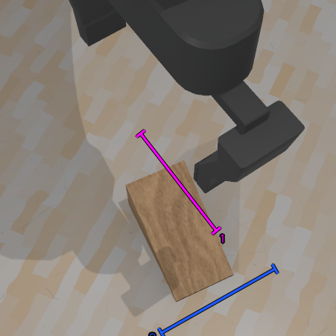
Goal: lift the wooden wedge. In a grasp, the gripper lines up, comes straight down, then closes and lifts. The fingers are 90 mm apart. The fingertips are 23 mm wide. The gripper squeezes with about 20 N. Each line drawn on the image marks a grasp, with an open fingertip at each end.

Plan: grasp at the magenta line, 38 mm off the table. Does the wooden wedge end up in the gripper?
No.
